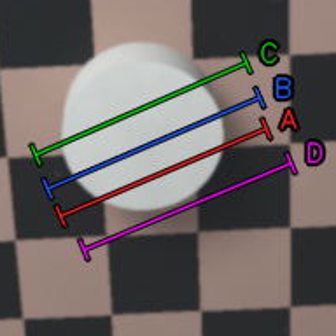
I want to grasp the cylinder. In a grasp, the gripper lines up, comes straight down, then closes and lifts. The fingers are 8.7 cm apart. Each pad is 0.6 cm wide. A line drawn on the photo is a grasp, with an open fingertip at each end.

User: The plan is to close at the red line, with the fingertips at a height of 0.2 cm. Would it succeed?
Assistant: No
